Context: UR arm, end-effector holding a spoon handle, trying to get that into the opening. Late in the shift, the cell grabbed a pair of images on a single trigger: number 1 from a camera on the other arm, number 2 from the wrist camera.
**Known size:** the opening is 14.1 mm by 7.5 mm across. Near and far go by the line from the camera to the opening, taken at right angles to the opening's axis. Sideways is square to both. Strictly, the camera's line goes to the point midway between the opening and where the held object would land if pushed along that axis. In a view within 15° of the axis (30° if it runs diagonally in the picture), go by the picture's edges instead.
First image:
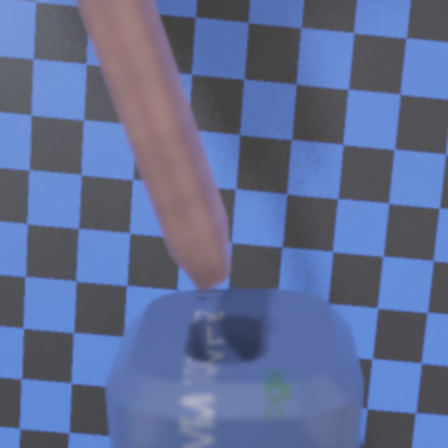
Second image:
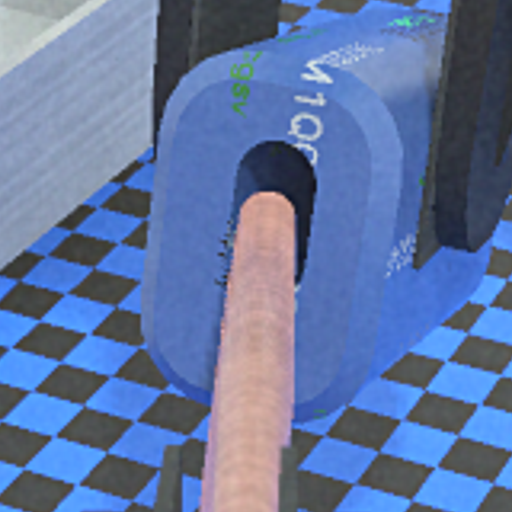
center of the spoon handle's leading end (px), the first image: (214, 277)
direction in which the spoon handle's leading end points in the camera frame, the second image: [0.03, -0.42, 0.91]
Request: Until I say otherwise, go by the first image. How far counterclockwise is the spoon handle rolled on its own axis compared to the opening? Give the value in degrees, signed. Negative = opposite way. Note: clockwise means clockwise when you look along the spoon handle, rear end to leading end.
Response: -2
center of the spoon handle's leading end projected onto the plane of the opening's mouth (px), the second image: (280, 237)
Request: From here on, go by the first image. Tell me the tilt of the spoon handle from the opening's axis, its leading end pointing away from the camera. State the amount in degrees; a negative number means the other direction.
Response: -1
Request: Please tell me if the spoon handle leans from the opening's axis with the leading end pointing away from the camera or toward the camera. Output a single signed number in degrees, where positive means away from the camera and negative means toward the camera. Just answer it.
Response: -1
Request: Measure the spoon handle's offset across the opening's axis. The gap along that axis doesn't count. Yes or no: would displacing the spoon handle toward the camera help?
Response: Yes
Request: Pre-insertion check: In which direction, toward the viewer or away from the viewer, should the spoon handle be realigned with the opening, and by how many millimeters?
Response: Toward the viewer, 1.3 mm
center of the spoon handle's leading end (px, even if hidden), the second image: (261, 248)
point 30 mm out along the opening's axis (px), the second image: (144, 288)
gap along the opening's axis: 5.3 mm
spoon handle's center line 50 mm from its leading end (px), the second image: (248, 427)
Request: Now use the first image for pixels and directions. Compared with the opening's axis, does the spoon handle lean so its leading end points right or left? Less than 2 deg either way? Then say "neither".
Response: right
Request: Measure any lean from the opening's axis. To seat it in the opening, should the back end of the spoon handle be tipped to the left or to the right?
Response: right
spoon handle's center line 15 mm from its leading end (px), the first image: (153, 106)
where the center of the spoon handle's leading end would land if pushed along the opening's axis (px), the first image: (215, 333)
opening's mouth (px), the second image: (270, 221)
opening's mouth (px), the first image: (227, 338)
